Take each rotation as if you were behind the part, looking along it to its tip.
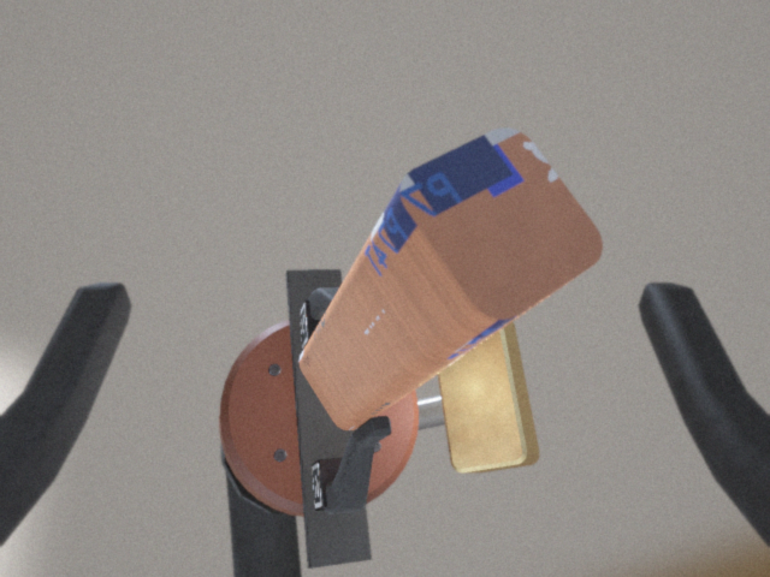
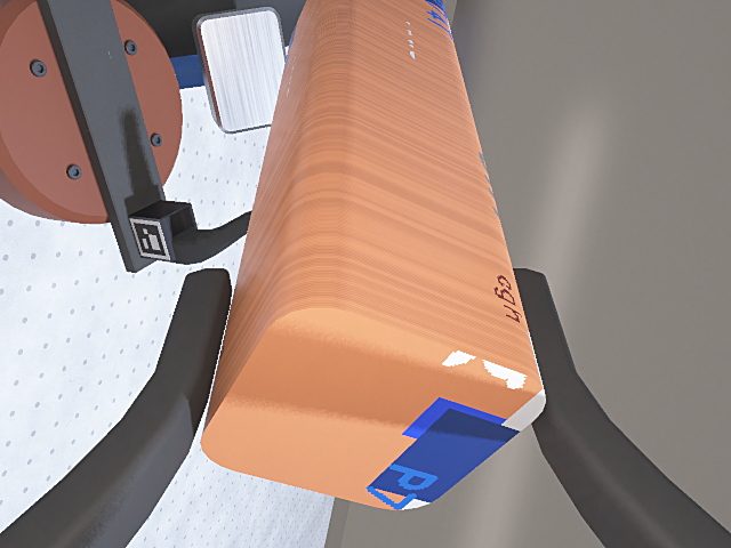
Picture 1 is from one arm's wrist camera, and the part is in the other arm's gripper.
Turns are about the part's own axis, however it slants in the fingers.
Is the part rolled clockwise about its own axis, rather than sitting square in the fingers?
yes

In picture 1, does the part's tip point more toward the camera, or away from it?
toward
